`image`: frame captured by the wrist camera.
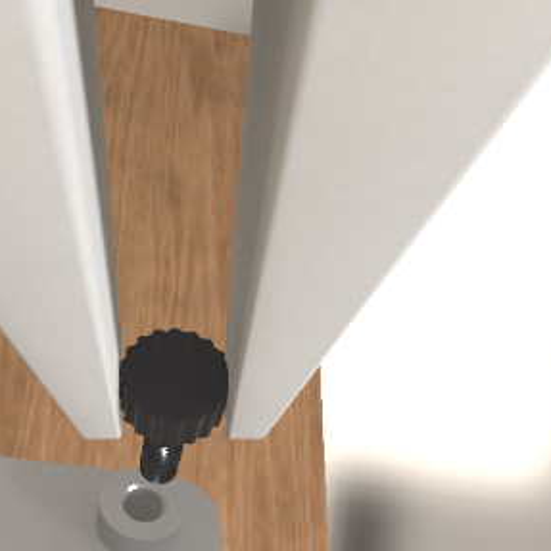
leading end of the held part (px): (158, 468)
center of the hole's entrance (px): (143, 502)
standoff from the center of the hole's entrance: 0.76 cm
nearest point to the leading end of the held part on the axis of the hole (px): (148, 481)
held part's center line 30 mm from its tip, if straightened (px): (183, 363)
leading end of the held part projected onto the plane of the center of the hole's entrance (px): (153, 490)
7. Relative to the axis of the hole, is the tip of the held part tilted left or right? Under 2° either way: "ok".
ok
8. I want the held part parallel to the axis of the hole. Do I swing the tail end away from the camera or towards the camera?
away
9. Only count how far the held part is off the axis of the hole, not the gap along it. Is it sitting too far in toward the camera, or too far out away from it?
Too far out away from it
